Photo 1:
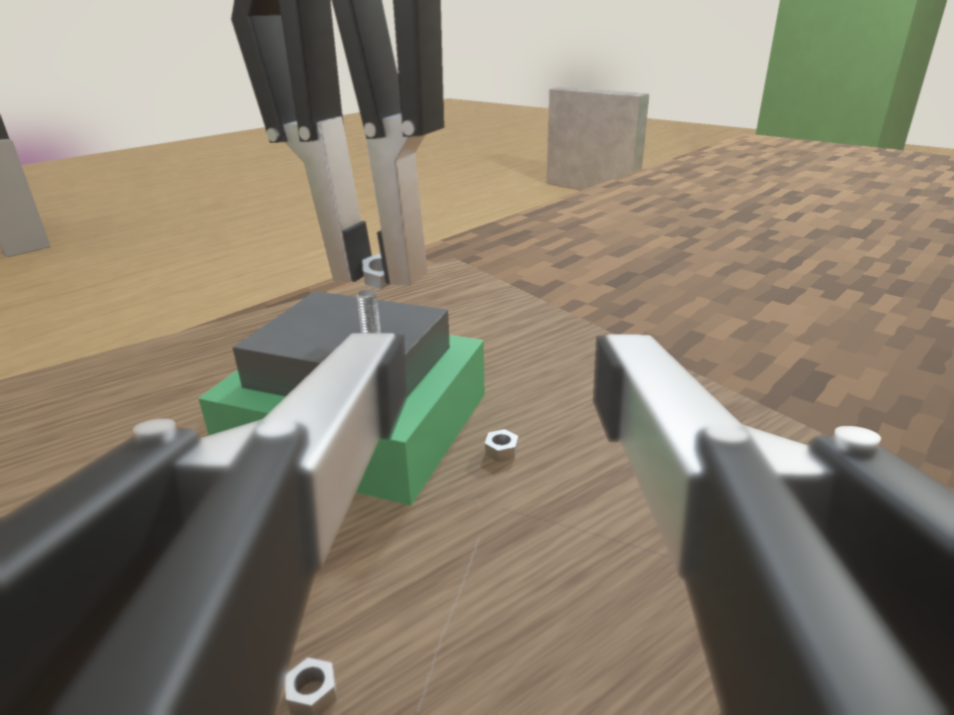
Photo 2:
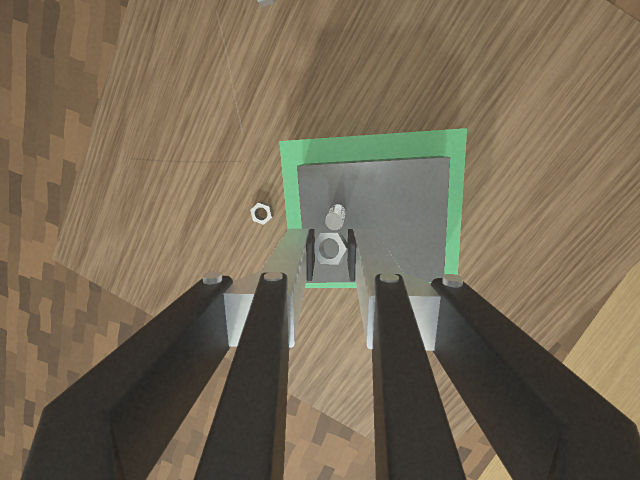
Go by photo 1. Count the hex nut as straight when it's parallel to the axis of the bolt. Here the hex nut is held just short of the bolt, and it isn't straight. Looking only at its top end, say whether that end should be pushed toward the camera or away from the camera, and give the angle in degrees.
Away from the camera, 17°
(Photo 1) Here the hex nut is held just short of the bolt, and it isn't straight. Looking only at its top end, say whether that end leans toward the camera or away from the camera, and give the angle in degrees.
Toward the camera, 17°
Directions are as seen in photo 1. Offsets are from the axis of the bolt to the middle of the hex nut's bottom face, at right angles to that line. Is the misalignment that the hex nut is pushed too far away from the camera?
Yes
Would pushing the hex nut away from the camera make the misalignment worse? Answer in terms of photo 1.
Yes
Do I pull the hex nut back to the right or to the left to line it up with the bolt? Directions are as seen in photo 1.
left
